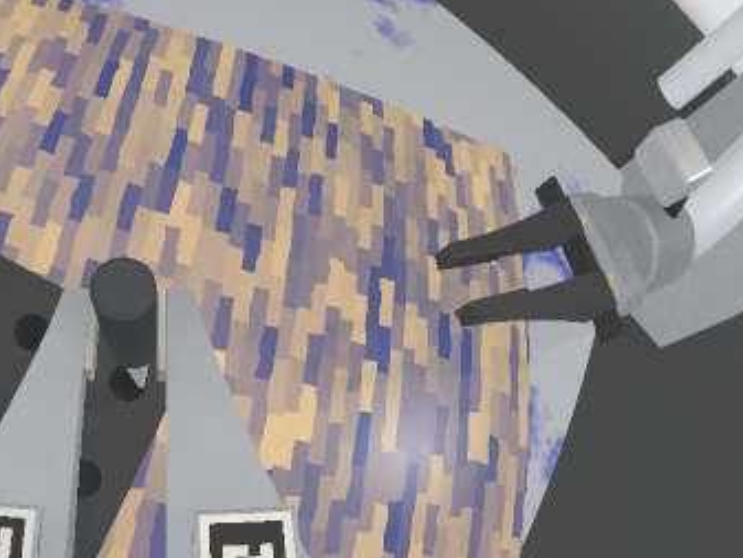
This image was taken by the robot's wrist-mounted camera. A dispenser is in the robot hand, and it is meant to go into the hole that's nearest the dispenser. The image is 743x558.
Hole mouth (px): (128, 382)
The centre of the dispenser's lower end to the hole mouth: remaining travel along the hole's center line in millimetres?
Can't tell exactly when looking along the axis: about 0 to 14 mm. A side view would settle it.
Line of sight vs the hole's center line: 13°
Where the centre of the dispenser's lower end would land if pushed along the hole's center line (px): (136, 390)
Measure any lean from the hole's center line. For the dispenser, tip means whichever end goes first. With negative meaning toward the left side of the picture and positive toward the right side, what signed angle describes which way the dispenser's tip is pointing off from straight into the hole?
+12°
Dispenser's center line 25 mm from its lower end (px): (138, 368)
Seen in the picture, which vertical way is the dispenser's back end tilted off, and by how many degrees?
Up, 2°
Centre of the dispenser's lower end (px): (141, 385)
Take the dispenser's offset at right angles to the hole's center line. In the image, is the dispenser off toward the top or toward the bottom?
Bottom
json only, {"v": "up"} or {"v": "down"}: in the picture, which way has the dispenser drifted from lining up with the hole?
{"v": "down"}
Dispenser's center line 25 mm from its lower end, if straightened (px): (156, 372)
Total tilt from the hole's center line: 12°
